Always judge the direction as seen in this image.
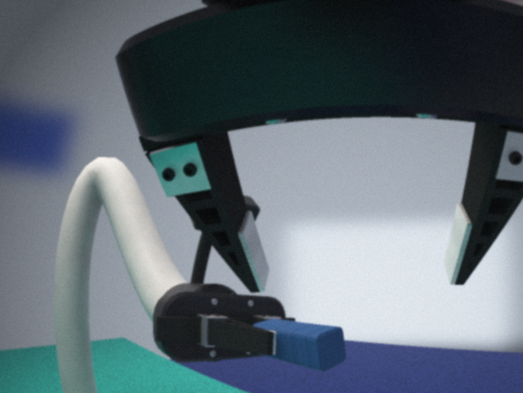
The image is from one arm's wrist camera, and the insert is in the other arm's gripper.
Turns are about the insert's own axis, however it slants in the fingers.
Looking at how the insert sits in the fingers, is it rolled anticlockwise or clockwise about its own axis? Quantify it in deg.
13° anticlockwise
